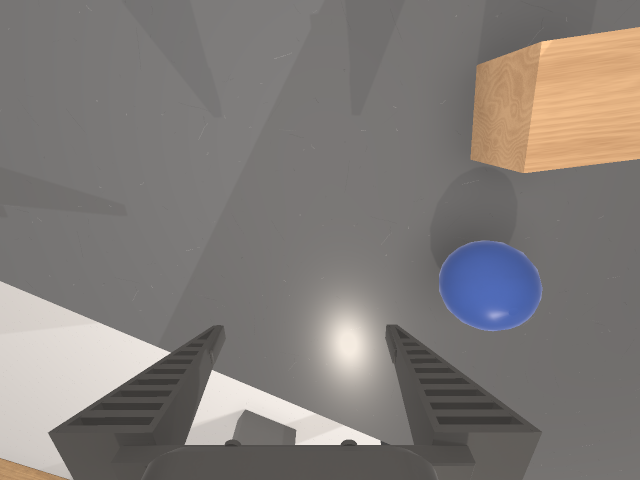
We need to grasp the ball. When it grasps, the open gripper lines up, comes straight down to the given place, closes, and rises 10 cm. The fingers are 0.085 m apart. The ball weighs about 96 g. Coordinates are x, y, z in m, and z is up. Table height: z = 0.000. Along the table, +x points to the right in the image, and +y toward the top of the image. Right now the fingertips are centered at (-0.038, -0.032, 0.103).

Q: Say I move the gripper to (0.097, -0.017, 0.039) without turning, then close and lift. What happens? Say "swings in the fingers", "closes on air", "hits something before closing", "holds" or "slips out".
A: slips out

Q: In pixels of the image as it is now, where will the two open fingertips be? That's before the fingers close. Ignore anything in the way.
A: (439, 255) and (559, 254)

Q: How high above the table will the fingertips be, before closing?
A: 0.039 m

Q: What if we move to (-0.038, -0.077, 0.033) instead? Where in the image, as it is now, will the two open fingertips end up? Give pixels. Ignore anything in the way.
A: (258, 317) and (363, 317)

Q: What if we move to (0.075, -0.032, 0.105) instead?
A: (439, 335) and (604, 334)

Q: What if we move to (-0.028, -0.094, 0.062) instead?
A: (265, 361) and (380, 360)
